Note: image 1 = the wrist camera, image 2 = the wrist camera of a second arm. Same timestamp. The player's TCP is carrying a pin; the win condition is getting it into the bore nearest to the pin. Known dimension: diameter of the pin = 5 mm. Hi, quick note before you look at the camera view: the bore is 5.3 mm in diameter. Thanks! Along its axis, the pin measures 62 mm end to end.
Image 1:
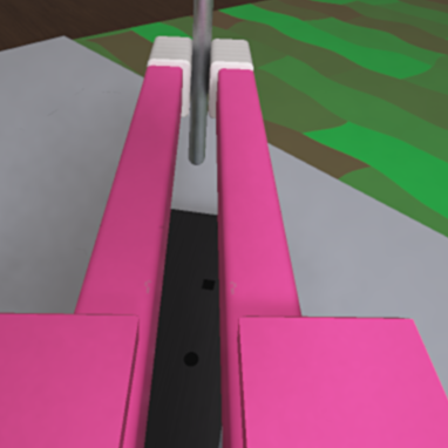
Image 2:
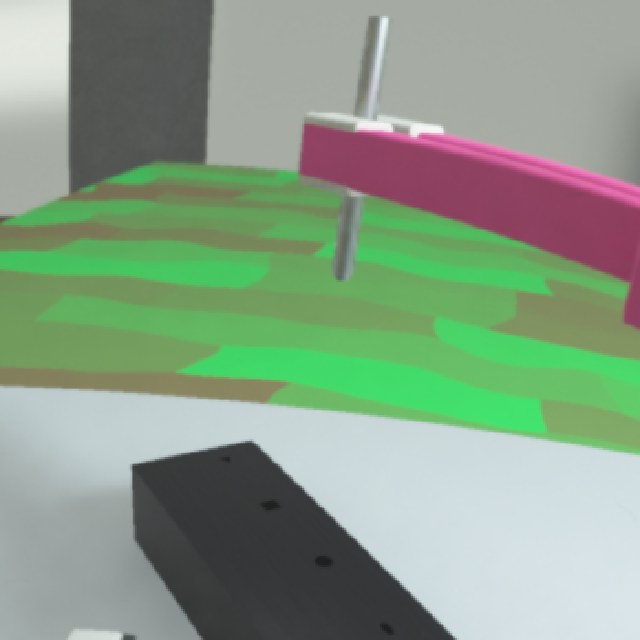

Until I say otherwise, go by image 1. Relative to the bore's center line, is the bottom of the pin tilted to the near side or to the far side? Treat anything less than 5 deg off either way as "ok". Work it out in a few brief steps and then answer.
If it were straight, the pin would be seen about 55° from end-on
It's seen about 52° from end-on
Its top leans 55 - 52 = 3° to the near side, so its bottom points to the far side
Final answer: ok
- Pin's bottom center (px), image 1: (196, 163)
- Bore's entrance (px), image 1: (191, 359)
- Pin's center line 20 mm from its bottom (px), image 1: (198, 105)
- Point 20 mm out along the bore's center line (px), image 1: (191, 316)
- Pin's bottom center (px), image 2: (340, 280)
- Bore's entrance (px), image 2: (323, 561)
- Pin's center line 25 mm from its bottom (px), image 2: (356, 176)
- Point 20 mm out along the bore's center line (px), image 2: (329, 498)
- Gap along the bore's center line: 77.2 mm
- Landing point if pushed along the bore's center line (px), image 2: (315, 553)
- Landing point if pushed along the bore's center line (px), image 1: (193, 347)
